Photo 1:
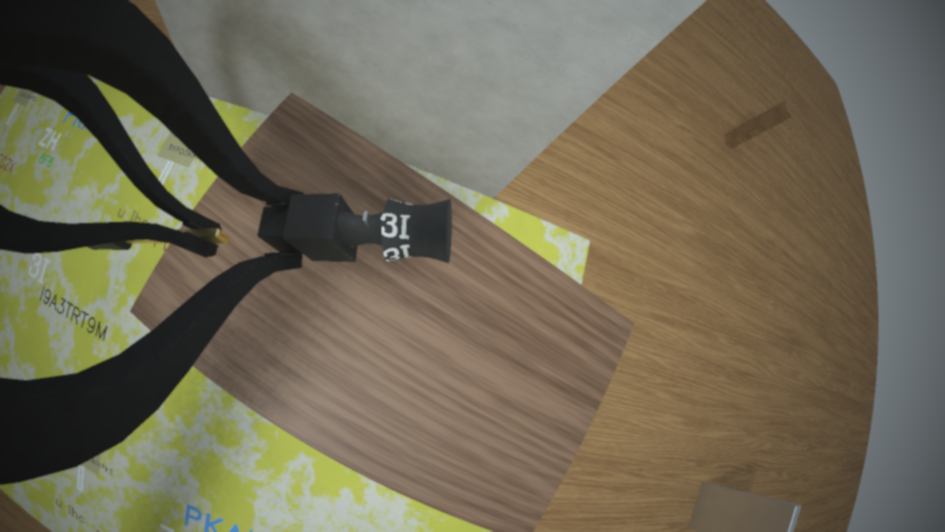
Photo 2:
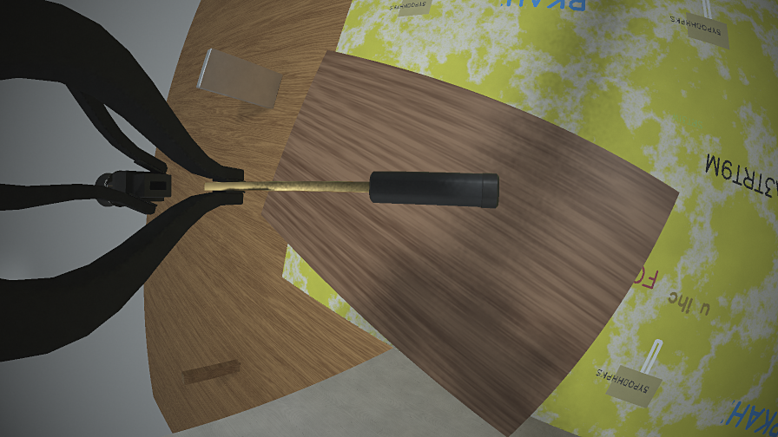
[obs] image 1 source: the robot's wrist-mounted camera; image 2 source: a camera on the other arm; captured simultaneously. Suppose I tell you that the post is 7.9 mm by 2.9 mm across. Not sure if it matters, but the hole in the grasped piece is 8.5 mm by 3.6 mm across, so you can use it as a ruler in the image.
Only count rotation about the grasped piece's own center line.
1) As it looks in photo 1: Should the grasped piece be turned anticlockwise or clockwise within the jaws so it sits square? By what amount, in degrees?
20 degrees anticlockwise

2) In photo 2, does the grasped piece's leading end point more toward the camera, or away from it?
toward

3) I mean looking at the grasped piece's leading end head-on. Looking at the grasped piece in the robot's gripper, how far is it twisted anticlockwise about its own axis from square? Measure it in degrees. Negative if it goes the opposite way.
20

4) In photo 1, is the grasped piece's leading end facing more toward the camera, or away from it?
away

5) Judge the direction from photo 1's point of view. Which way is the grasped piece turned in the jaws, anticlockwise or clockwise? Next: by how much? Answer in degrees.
20 degrees clockwise
